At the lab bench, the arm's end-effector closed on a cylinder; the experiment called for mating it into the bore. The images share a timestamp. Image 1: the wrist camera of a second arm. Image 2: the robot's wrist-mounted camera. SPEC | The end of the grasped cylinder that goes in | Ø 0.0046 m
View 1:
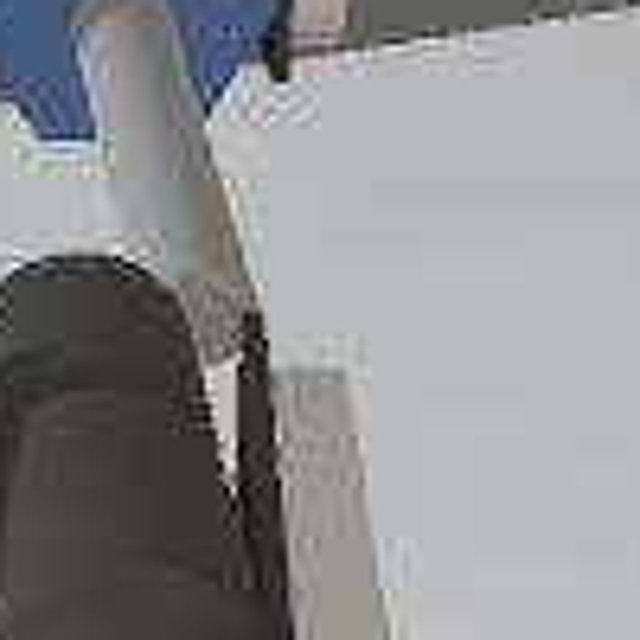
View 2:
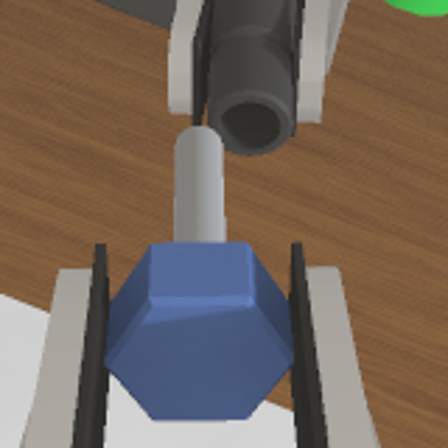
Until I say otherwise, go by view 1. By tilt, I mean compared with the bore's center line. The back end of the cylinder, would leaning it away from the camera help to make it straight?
Yes
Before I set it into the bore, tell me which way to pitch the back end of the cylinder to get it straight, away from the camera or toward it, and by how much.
Away from the camera by 9°
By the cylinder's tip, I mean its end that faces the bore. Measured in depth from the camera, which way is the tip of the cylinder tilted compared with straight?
Away from the camera
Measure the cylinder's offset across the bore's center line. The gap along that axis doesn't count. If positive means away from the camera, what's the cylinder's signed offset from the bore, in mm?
+1.2 mm
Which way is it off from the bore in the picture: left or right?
Right
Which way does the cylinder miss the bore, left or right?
right
